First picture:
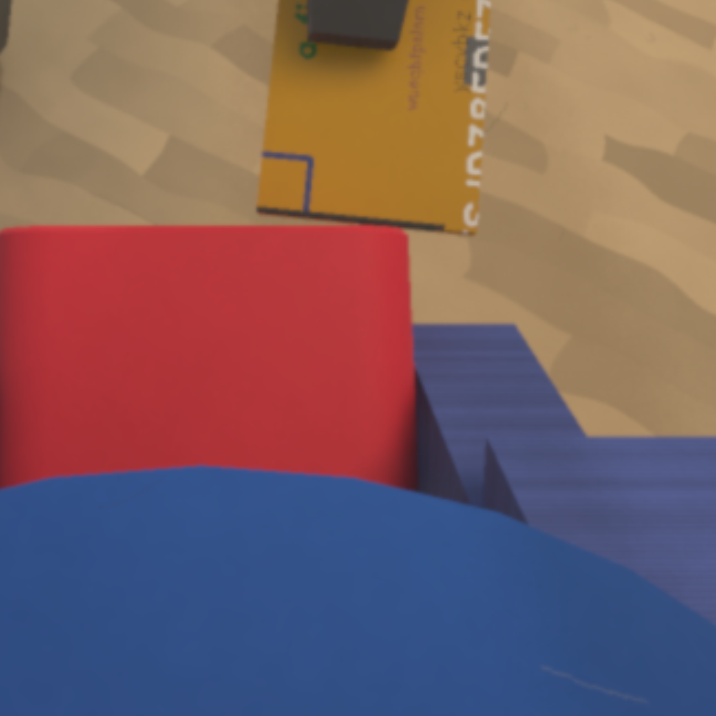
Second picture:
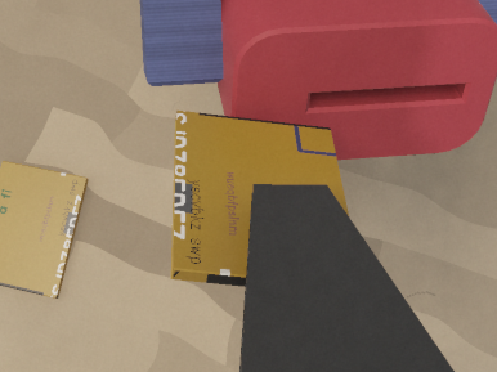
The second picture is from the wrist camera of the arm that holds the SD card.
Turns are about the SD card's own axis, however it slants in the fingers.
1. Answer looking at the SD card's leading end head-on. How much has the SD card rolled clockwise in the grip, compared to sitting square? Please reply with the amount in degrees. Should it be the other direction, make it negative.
-7.8

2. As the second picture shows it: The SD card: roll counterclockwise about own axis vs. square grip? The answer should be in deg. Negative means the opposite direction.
-7.8

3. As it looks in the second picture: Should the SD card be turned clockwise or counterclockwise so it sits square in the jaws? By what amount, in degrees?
7.8° counterclockwise

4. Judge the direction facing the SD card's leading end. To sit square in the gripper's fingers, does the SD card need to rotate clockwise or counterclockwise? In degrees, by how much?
7.8° clockwise
